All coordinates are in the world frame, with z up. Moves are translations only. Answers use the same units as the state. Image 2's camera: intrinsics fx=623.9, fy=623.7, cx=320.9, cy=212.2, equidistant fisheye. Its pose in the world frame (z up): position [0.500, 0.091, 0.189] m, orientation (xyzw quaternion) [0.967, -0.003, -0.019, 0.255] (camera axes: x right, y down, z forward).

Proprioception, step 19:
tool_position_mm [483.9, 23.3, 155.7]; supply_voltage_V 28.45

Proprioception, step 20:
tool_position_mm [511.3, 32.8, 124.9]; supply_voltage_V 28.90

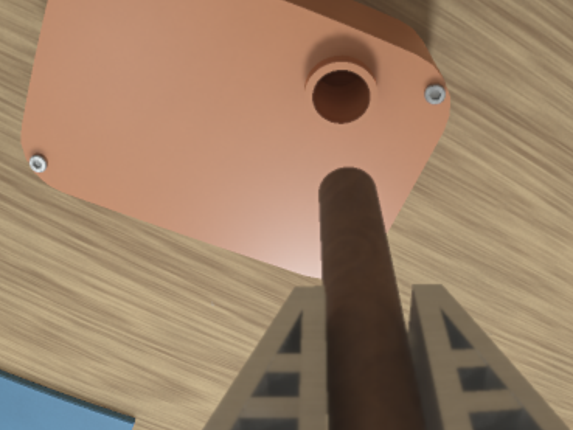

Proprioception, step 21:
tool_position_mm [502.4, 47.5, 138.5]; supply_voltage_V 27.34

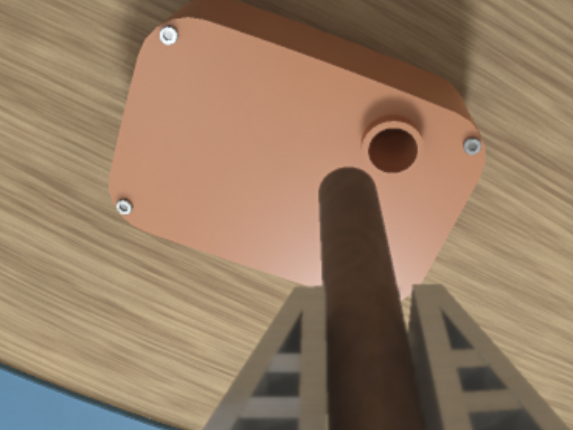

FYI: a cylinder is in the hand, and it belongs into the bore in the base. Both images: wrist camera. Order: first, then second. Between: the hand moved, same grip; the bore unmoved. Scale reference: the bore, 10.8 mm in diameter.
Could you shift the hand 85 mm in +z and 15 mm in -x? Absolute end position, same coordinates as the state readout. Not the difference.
[487.4, 47.5, 223.5]

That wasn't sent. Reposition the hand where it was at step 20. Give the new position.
[511.3, 32.8, 124.9]

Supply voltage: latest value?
27.34 V
